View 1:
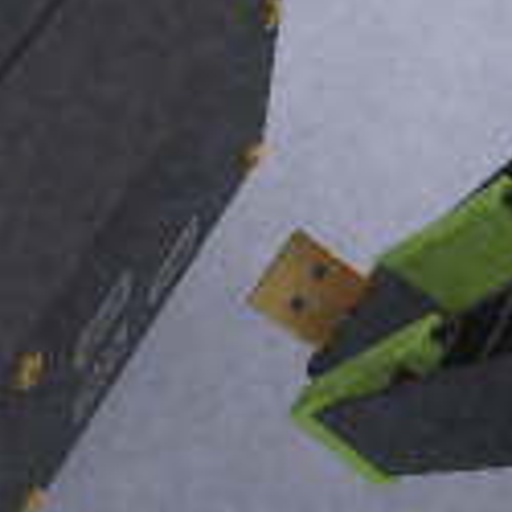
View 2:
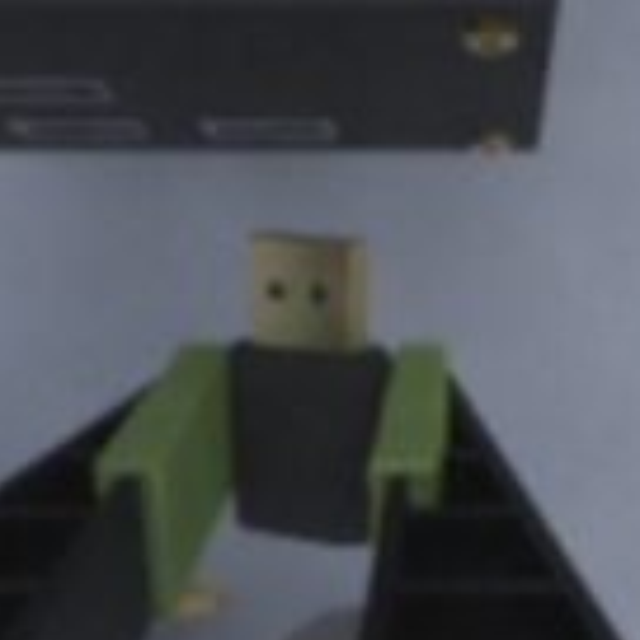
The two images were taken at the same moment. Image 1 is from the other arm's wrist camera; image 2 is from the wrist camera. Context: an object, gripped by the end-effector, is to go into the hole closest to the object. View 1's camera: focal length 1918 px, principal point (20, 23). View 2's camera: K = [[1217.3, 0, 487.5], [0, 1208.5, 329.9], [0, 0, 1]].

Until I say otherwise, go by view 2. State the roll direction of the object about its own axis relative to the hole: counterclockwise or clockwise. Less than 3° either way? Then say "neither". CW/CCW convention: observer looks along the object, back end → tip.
Counterclockwise
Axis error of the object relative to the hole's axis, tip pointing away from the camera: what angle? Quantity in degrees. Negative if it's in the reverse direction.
-19.9
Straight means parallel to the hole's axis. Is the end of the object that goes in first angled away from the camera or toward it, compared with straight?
toward
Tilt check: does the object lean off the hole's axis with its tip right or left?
Left
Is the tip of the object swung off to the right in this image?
No.
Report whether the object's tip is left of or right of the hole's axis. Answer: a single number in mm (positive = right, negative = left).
+4
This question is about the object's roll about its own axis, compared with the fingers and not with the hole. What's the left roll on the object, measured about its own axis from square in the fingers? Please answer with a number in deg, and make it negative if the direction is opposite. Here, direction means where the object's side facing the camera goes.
+22.3
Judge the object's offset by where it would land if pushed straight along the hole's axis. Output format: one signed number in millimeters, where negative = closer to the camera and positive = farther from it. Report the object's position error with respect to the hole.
-3
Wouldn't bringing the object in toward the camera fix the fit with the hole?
No
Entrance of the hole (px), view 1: (173, 260)
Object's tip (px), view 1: (270, 264)
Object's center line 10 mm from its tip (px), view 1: (330, 308)
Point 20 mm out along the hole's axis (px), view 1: (306, 323)
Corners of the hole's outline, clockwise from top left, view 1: (195, 218), (193, 239), (151, 304), (152, 283)
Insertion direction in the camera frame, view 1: [-0.86, -0.38, 0.35]
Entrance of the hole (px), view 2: (269, 129)
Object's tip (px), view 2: (307, 235)
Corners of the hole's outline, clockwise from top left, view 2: (205, 122), (323, 122), (329, 135), (216, 135)
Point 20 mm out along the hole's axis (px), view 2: (264, 311)
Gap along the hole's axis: 12 mm
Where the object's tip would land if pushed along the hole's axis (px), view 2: (310, 123)
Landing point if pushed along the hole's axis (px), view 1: (190, 227)
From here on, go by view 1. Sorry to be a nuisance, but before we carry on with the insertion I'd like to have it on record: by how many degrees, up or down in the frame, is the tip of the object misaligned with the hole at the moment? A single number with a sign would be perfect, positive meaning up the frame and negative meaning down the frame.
+11.5°
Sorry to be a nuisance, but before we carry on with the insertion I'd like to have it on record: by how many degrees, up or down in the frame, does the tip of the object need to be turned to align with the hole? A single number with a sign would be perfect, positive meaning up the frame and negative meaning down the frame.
-11.5°
